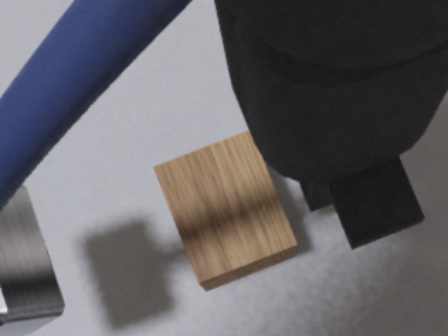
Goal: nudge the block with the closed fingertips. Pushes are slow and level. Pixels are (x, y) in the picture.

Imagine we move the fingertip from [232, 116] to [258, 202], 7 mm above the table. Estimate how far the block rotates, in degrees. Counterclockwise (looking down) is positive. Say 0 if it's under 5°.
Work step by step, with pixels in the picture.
In the picture, it goes mostly down.
The center of mass is at [227, 213].
The push's line passes right of the center of mass.
Pushing down, right of the center of mass, turns it clockwise.
Answer: -25
